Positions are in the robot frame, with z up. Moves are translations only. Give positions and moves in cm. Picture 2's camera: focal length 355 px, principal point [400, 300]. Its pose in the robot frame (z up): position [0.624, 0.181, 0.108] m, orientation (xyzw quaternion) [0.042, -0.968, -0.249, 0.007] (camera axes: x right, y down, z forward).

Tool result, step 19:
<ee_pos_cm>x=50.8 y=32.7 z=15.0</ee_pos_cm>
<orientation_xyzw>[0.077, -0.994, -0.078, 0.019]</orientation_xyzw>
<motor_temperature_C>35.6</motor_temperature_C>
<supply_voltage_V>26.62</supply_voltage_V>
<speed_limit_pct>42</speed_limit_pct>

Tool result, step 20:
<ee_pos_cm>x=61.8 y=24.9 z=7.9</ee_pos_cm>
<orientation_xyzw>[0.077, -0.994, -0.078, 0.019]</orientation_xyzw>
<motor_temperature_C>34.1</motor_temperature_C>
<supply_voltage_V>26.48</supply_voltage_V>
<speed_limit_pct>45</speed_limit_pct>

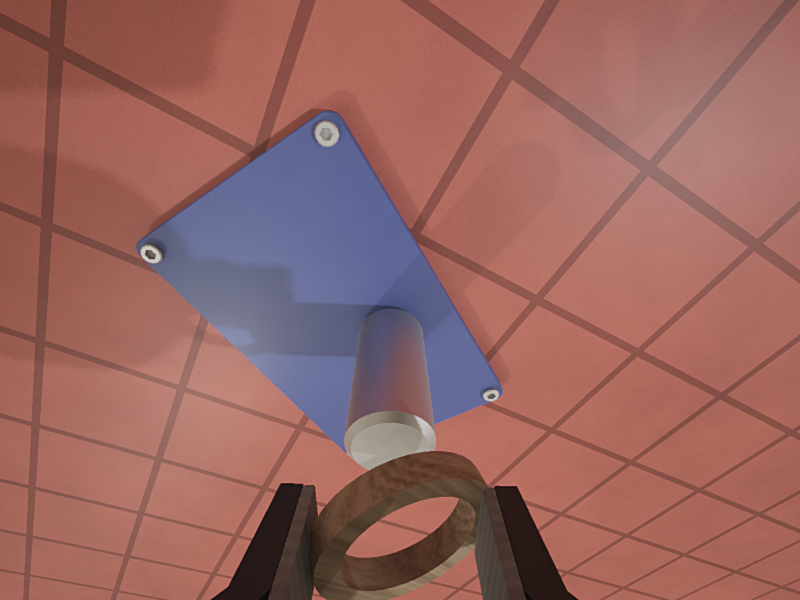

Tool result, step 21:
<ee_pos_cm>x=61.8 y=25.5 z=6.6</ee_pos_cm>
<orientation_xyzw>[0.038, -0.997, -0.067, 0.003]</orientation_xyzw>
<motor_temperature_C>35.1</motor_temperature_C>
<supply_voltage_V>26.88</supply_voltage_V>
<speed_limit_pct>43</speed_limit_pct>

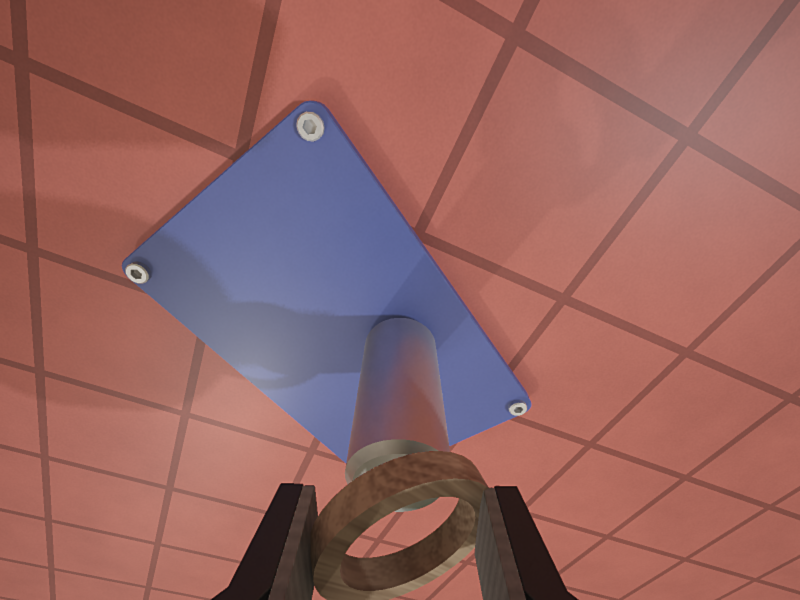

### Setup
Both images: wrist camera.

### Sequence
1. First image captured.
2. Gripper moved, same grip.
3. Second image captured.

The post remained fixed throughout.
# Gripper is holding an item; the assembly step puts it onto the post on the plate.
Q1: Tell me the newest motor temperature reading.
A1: 35.1 C
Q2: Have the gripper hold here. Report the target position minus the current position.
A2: x=0.0 y=0.0 z=0.0
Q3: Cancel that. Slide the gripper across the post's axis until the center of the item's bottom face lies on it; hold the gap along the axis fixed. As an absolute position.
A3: x=61.8 y=25.5 z=6.6
